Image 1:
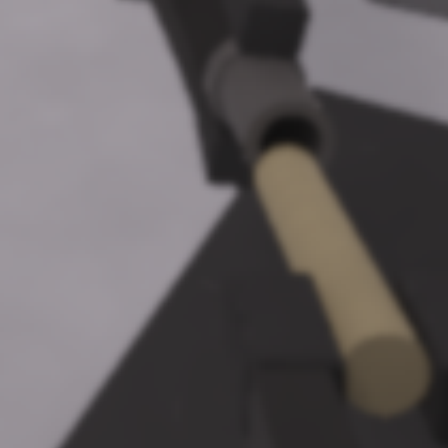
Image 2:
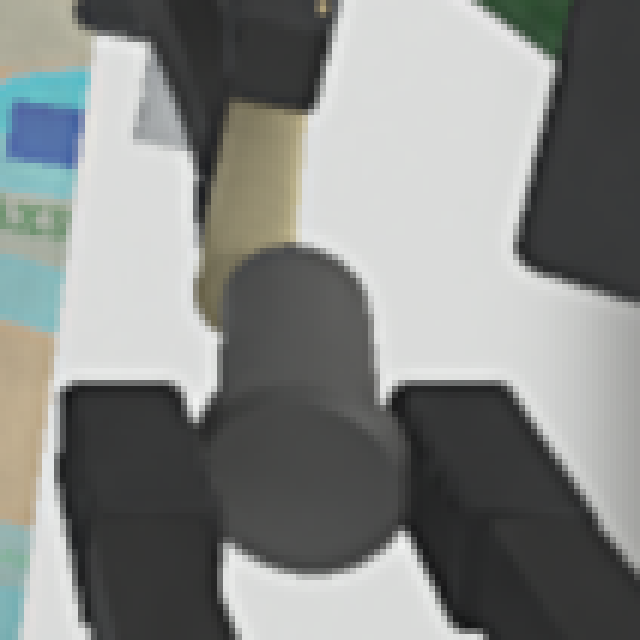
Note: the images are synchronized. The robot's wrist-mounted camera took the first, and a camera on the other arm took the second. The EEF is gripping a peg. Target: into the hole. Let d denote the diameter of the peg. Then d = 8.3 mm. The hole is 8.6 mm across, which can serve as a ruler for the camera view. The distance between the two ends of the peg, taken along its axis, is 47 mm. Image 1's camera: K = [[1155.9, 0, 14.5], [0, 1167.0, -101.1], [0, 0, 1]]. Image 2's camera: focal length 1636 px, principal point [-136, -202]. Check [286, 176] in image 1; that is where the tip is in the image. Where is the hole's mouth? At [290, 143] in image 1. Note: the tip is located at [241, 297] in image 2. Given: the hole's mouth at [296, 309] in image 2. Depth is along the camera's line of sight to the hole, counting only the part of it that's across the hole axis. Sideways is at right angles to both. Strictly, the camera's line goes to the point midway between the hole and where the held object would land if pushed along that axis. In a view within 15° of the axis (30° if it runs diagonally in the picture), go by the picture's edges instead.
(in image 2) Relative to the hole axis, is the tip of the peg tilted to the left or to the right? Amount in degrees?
Left, 3°
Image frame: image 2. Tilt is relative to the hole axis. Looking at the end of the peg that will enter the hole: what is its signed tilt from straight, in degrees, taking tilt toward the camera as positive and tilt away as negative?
3°
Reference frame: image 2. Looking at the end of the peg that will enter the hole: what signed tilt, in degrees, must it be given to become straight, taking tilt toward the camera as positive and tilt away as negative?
-3°
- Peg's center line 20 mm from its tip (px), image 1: [320, 244]
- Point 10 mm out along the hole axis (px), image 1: [309, 176]
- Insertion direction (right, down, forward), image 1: [-0.01, -0.21, 0.98]
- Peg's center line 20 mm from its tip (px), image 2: [255, 202]
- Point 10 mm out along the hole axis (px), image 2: [294, 252]
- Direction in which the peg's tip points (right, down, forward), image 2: [-0.28, 0.17, -0.94]
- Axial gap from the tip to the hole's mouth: 0.9 mm
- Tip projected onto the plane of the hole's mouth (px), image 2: [241, 302]
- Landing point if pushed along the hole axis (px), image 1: [285, 173]
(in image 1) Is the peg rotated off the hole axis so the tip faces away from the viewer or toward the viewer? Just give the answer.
Away
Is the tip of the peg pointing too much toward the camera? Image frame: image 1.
No
